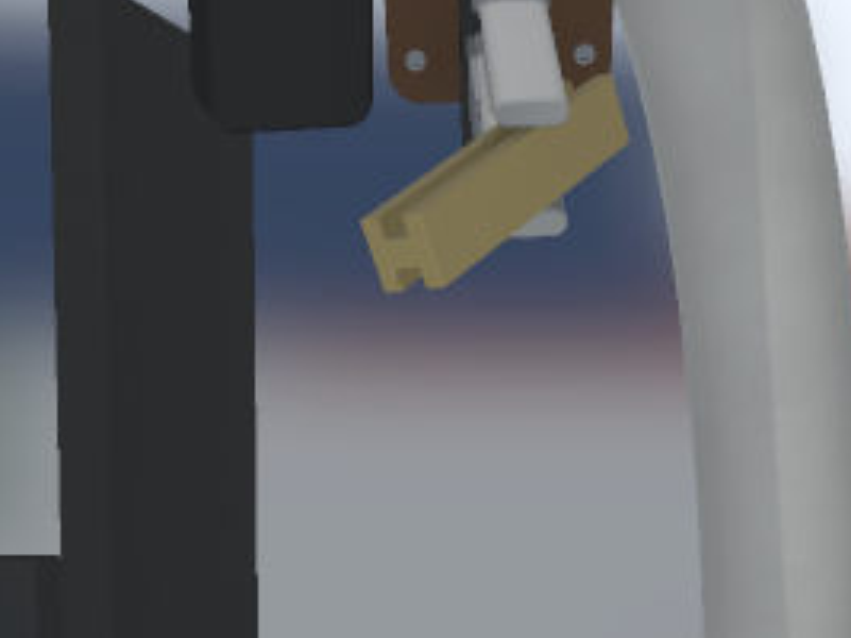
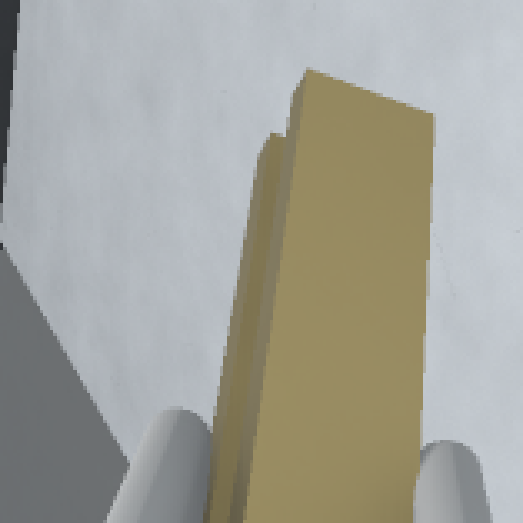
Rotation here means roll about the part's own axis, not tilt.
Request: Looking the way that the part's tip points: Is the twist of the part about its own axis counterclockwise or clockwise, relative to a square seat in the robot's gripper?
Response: clockwise
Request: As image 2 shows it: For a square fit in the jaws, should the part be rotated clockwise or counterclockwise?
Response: counterclockwise
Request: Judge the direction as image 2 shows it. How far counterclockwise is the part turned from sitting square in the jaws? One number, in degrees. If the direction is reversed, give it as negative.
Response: -20
